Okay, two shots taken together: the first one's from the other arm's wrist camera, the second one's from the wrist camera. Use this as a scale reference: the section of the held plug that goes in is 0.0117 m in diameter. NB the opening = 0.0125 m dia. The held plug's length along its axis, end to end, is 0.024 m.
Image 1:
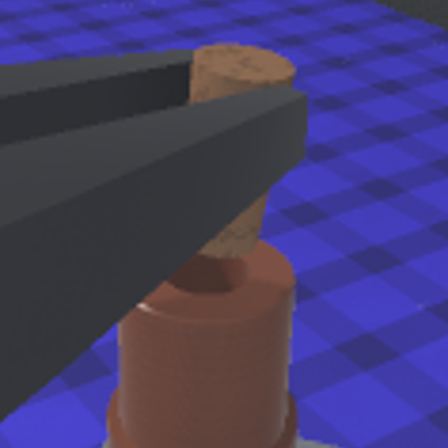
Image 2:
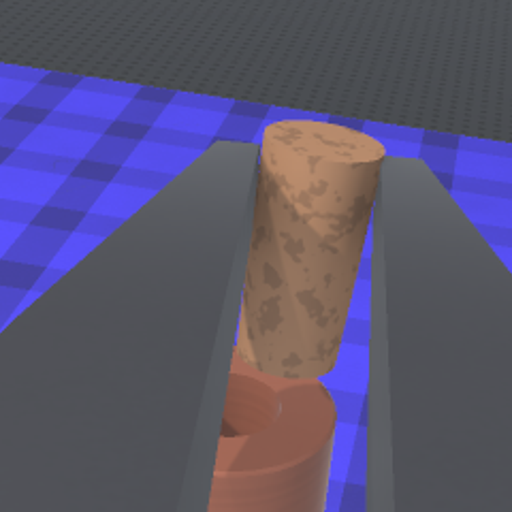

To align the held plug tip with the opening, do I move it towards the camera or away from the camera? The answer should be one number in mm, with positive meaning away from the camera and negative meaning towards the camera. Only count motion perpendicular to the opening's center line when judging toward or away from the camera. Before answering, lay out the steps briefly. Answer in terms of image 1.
Image 1: tip at (216, 236), opening at (206, 270)
Image 2: tip at (286, 353), opening at (226, 403)
Let g be the gap along the axis, d the offset away from image 1's camera, and s the offset to the right in image 1
s ≈ 1.2 mm
In image 1 it looks 4.5 mm out along the axis: 0.85 g + 0.53 d = 4.5
In image 2 it looks 5.9 mm across the axis (right is positive): -0.71 d + 0.71 s = 5.9
Solving: g = 9.7 mm, d = -7.1 mm
Answer: 7.1
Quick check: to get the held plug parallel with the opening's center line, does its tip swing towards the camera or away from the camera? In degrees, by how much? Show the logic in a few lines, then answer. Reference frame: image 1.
Tip at (216, 236)
20 mm back along its center line: (239, 94)
If it were straight, that would be at (220, 94)
The difference has a component of 1.0 px away from the camera
At about 3.12 px/mm, that's 1.0 / 3.12 = 0.3 mm
Its tail end leans asin(0.3 / 20) = 1° that way, so its tip points towards the camera
Answer: Away, 1°
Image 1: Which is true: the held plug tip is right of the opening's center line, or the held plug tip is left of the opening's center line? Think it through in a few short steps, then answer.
Tip at (216, 236), opening at (206, 270)
Gap along the axis ≈ 9.8 mm
Pushed straight in, it lands at (214, 299)
Its miss has a component of 9.0 px right
Scale that way ≈ 7.24 px/mm
Offset = 9.0 / 7.24 = 1.2 mm
Answer: Right
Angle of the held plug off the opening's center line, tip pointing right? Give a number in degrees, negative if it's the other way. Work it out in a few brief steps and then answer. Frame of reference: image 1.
Tip at (216, 236)
20 mm back along its center line: (239, 94)
If it were straight, that would be at (220, 94)
The difference has a component of 18.2 px right
At about 8.19 px/mm, that's 18.2 / 8.19 = 2.2 mm
Its tail end leans asin(2.2 / 20) = 6° that way, so its tip points left
Answer: -6
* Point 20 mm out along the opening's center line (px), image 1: (209, 142)
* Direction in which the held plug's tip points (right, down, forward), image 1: [-0.12, 0.89, 0.45]
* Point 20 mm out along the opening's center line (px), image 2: (240, 246)
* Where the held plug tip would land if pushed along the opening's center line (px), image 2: (278, 429)
